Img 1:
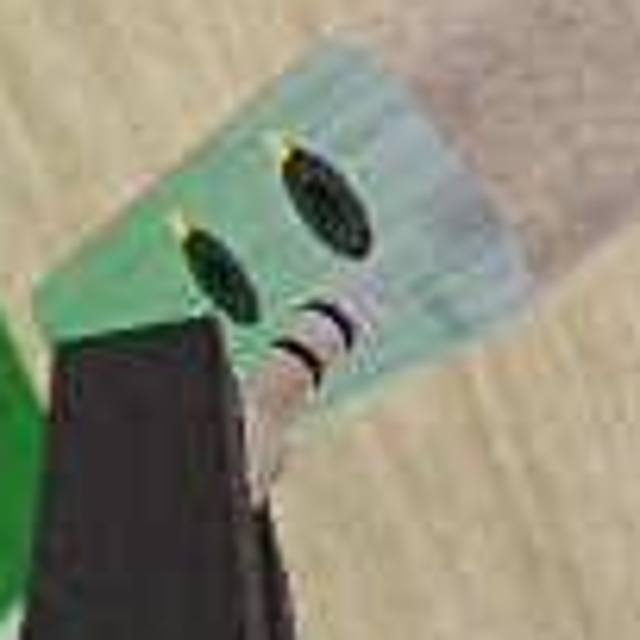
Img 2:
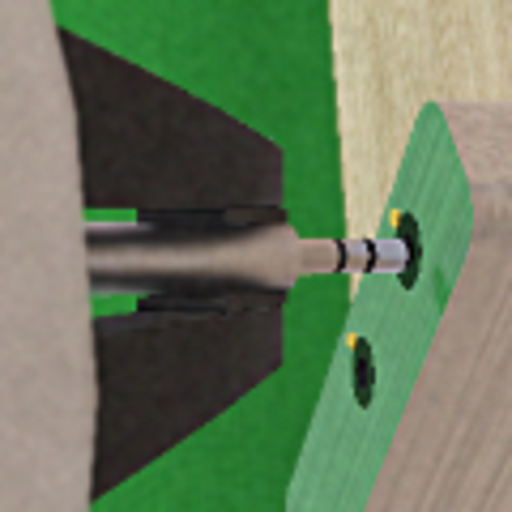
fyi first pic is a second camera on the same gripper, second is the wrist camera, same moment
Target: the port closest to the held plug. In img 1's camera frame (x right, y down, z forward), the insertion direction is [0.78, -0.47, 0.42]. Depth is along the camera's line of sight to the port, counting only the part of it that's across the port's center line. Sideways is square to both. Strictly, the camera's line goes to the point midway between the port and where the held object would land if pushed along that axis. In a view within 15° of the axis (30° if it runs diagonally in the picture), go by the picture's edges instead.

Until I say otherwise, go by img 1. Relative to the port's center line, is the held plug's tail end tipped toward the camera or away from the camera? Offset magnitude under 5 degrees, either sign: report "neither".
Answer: toward

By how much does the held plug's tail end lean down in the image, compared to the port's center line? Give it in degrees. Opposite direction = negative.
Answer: 11

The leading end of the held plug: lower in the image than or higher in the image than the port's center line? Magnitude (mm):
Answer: 5.1 mm lower

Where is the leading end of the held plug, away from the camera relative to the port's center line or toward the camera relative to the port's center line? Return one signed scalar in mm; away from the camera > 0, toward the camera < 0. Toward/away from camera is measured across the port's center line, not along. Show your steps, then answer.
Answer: Img 1: tip at [365, 279], port at [326, 204]
Img 2: tip at [400, 255], port at [407, 250]
Let g be the gap along the axis, d the offset away from img 1's camera, and s the offset downward in img 1
s ≈ 5.1 mm
In img 1 it looks 0.8 mm out along the axis: 0.9 g + 0.44 d - 0.01 s = 0.8
In img 2 it looks 0.4 mm across the axis (down is positive): 0.69 d + 0.72 s = 0.4
Solving: g = 3.3 mm, d = -4.7 mm
So: -4.7
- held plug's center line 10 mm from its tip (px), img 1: [277, 386]
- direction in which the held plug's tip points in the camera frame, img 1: [0.59, -0.52, 0.62]
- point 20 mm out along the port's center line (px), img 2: [224, 252]
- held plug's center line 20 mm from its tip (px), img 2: [229, 257]
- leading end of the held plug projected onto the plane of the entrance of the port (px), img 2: [431, 254]
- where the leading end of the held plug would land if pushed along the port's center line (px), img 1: [403, 251]

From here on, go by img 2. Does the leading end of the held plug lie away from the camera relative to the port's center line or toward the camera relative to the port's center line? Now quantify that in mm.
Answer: 6.9 mm toward

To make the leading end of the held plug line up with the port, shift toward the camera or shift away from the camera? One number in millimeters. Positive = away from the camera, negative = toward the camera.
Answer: 6.9
